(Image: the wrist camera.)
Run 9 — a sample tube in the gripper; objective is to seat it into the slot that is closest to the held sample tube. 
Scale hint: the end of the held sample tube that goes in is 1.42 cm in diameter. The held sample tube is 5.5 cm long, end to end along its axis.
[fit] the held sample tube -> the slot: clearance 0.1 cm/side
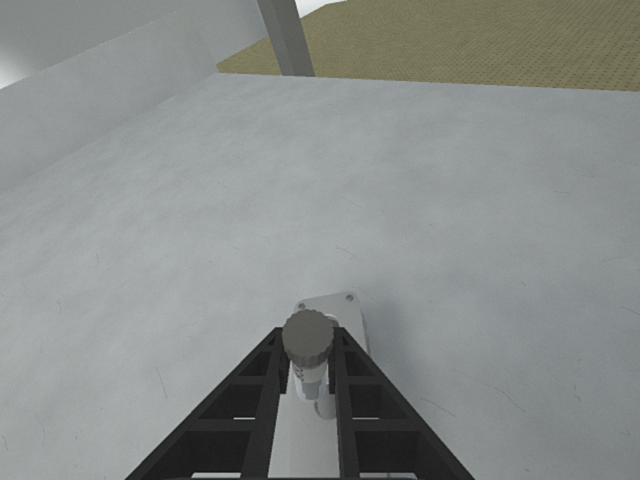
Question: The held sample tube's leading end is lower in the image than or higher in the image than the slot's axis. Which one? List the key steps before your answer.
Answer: Tip at x=311, y=387, slot at x=330, y=400
Gap along the axis ≈ 13.6 mm
Pushed straight in, it lands at x=318, y=395
Its miss has a component of 6.0 px up in the image
Scale that way ≈ 2.18 px/mm
Offset = 6.0 / 2.18 = 2.8 mm
=> Higher

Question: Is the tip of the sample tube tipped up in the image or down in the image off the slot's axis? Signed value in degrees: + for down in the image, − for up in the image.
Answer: 2

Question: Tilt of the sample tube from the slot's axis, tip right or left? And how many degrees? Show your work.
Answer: Tip at x=311, y=387
50 mm back along its center line: x=308, y=338
If it were straight, that would be at x=270, y=345
The difference has a component of 35.7 px right
At about 2.67 px/mm, that's 35.7 / 2.67 = 13.4 mm
Its tail end leans asin(13.4 / 50) = 16° that way, so its tip points left
=> 16° left
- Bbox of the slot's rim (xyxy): [314, 383, 345, 418]
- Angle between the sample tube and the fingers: 62°
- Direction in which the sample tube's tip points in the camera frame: [0.00, 0.71, 0.71]
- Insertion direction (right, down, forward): [0.27, 0.66, 0.70]
